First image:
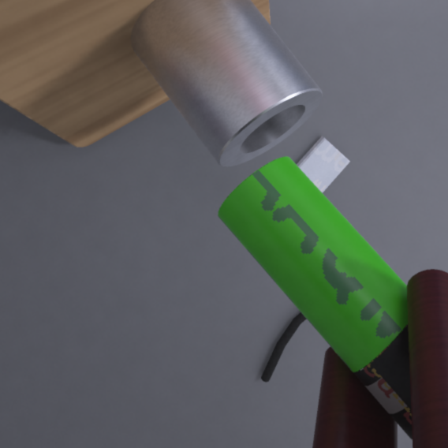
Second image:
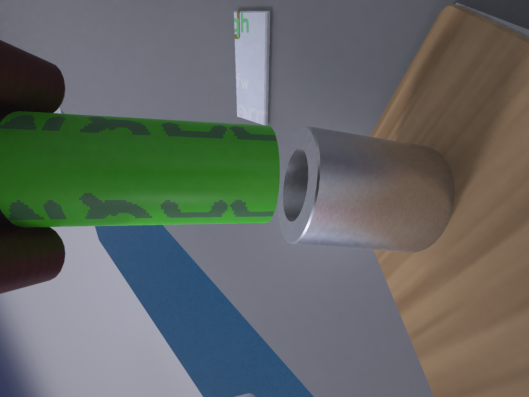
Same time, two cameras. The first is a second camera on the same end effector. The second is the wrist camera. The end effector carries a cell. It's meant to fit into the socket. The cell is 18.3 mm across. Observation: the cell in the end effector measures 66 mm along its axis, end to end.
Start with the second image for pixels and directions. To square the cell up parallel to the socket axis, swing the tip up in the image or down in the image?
down
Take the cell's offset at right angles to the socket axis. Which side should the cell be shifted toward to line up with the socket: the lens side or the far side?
the far side
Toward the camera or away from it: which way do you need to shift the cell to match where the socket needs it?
Away
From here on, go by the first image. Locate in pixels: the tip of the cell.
(254, 186)
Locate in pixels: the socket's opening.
(273, 129)
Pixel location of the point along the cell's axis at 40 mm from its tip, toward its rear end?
(387, 335)
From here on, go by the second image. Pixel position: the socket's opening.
(294, 185)
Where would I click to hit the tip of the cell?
(267, 174)
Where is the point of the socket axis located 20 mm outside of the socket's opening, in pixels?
(215, 175)
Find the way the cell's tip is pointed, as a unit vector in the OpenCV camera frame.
[0.97, 0.00, 0.23]
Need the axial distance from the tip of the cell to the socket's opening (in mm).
11.1 mm
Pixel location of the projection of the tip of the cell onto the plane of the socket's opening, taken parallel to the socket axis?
(321, 181)
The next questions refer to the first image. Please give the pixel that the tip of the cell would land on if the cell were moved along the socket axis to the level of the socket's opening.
(223, 143)
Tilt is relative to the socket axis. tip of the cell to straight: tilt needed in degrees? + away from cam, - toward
-3.7°
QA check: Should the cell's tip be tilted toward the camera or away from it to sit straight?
The tip should be tilted 3.7° toward the camera.
